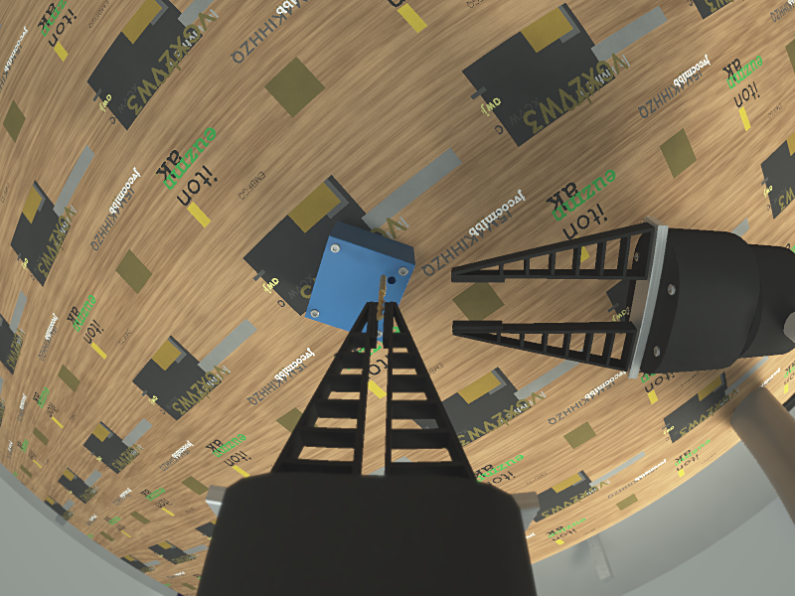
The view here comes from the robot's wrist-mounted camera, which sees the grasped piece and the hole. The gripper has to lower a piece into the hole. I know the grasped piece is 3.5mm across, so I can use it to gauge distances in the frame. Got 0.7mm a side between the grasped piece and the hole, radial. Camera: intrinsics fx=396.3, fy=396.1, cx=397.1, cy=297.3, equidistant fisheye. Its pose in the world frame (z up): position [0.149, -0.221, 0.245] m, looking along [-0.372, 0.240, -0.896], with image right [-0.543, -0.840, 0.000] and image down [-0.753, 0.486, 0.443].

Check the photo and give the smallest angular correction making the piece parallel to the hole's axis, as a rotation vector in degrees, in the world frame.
[-3, -4, 0]
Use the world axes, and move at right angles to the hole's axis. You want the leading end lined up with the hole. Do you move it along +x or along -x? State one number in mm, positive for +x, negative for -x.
-7
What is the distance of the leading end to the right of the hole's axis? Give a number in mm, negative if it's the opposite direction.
-5
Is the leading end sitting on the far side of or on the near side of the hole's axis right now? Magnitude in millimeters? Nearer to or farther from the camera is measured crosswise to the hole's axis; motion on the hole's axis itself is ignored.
5 mm to the near side
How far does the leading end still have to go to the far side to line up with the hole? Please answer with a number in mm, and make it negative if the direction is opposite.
5
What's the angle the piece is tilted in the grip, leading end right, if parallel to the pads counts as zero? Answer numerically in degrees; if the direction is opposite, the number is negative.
-1
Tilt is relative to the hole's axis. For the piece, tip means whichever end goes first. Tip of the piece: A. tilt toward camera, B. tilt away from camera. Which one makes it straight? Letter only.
A
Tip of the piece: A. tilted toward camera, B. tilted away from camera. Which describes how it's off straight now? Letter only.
B
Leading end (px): [383, 277]
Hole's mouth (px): [391, 280]
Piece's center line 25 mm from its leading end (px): [382, 293]
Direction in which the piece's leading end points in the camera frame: [-0.01, -0.36, 0.93]
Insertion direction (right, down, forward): [0.00, -0.44, 0.90]
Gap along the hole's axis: 8 mm
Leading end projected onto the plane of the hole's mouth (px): [383, 271]
